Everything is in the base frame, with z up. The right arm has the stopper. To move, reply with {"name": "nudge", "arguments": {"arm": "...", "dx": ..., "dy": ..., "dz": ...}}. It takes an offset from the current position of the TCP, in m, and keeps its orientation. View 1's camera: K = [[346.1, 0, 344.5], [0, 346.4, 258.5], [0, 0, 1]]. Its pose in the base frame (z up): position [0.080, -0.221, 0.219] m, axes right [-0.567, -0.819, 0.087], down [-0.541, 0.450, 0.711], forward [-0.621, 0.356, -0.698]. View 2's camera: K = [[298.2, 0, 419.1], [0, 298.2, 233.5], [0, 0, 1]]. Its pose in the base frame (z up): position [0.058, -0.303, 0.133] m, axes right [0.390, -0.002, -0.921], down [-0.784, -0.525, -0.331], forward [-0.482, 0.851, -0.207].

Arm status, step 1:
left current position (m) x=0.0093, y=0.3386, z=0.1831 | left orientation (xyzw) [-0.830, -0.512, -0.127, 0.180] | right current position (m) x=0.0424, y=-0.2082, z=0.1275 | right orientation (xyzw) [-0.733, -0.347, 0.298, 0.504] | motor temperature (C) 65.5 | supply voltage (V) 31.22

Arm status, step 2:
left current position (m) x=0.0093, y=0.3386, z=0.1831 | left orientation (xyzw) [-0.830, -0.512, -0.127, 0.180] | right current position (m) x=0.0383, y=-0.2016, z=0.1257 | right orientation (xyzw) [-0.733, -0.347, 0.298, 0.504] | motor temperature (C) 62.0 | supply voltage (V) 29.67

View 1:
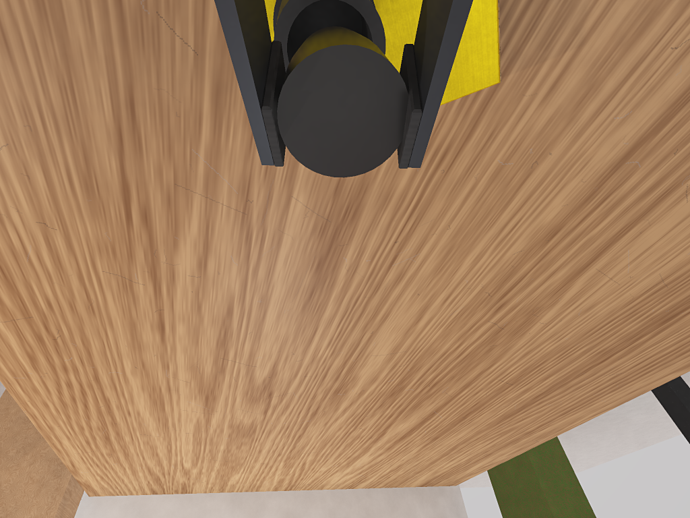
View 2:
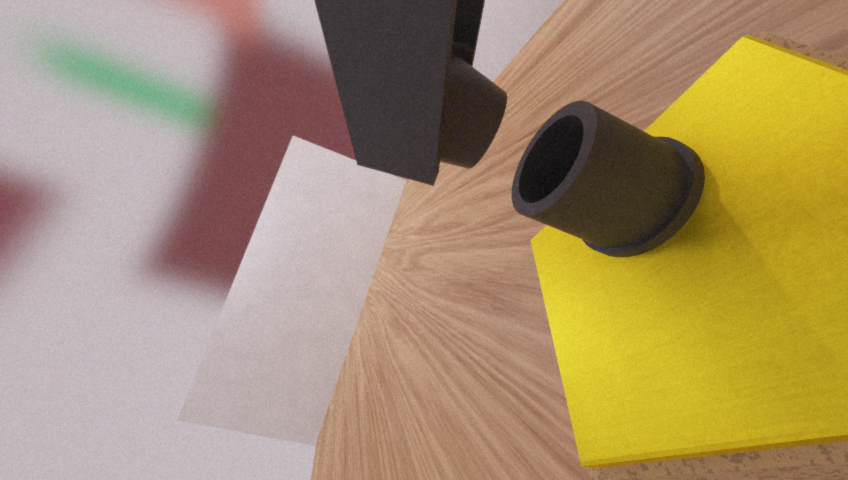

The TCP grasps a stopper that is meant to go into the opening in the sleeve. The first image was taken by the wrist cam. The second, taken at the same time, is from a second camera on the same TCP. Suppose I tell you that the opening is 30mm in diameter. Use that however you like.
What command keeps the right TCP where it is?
{"name": "nudge", "arguments": {"arm": "right", "dx": 0.0000, "dy": 0.0000, "dz": 0.0000}}
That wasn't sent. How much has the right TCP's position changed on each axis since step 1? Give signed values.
x=-0.0041, y=0.0066, z=-0.0018
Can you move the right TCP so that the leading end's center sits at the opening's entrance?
{"name": "nudge", "arguments": {"arm": "right", "dx": -0.0001, "dy": 0.0001, "dz": -0.0237}}
